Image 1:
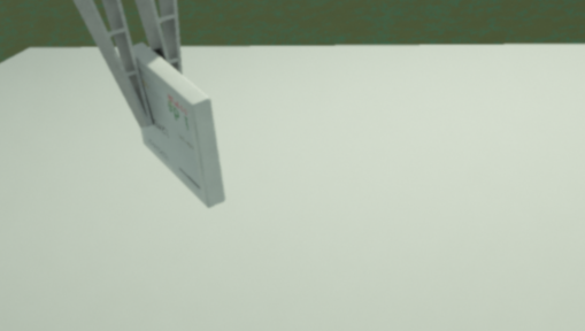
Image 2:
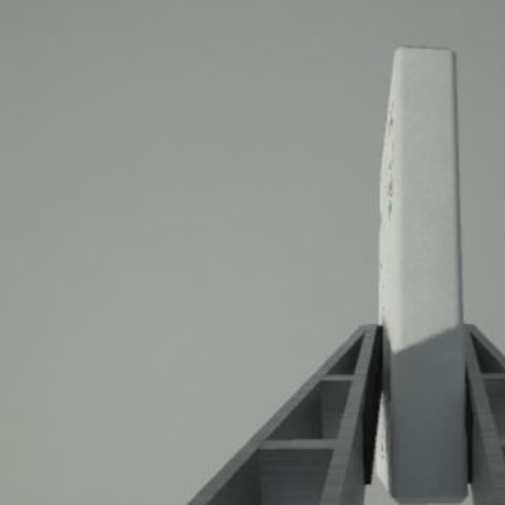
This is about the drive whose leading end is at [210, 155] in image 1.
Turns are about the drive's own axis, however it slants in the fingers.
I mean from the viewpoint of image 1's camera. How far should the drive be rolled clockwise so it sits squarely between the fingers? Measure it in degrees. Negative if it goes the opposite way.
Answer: 6
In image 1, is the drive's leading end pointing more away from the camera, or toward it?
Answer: toward
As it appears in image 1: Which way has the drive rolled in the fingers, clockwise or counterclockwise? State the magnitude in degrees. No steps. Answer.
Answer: counterclockwise, 6°
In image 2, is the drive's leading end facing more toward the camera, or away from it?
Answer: away
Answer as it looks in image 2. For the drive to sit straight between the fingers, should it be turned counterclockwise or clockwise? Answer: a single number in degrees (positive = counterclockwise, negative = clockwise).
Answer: 6
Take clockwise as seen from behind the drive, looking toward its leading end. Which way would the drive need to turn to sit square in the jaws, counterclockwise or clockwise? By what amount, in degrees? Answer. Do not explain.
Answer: counterclockwise, 6°
